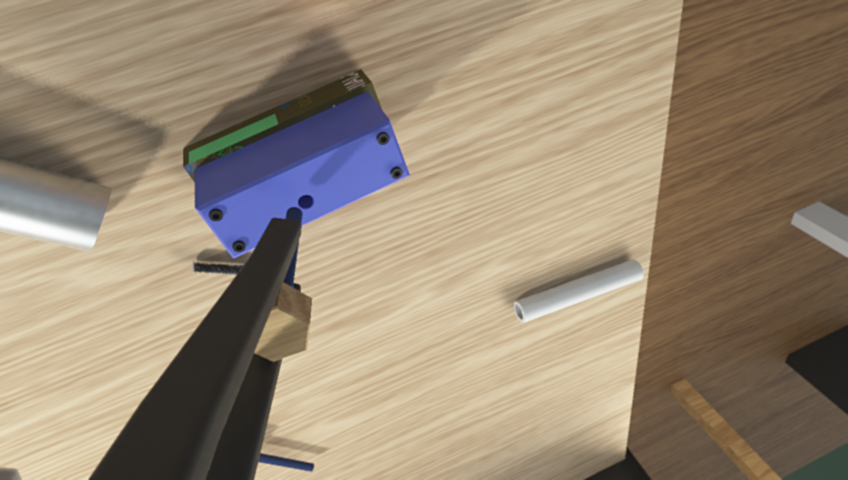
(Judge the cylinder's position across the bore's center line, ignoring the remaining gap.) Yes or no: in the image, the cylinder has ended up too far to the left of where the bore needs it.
Yes
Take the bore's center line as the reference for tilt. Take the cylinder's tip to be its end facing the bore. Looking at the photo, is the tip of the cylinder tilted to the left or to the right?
To the right.
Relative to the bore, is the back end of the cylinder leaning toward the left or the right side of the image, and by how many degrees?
Toward the left side, 12.1 degrees
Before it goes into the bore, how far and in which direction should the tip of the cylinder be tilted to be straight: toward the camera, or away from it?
5.1° toward the camera
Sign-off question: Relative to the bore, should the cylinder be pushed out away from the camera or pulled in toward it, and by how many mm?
Out away from the camera, 1.6 mm
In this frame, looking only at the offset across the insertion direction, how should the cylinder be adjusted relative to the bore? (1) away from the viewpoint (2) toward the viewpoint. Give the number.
1
